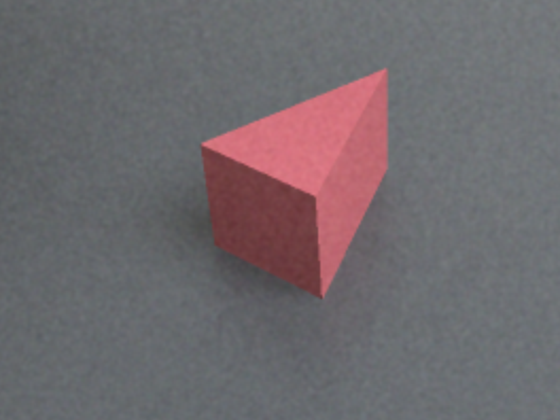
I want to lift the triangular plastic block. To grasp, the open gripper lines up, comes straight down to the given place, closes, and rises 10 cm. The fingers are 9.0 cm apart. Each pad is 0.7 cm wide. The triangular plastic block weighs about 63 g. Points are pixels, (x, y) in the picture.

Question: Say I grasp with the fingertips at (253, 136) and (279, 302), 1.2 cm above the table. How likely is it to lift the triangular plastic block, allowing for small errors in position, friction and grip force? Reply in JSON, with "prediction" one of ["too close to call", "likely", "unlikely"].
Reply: {"prediction": "too close to call"}
